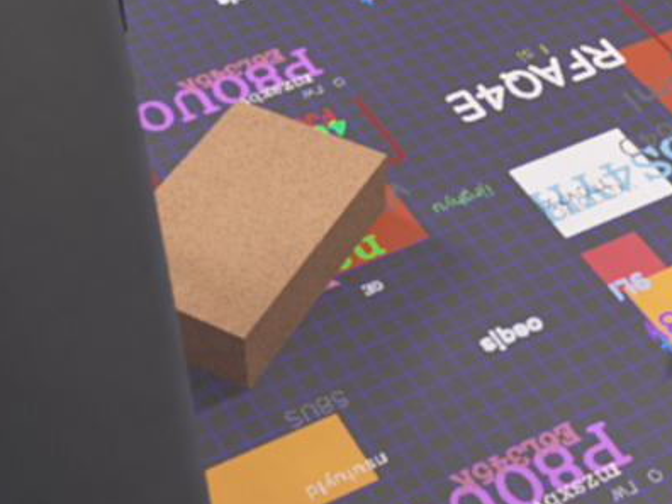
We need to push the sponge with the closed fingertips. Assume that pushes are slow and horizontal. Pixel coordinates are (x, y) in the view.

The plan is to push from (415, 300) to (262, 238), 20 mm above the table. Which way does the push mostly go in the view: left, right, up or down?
left

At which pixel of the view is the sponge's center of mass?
(243, 236)

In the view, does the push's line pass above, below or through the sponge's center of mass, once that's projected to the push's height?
Through it

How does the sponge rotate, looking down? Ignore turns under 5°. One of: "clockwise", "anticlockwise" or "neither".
neither
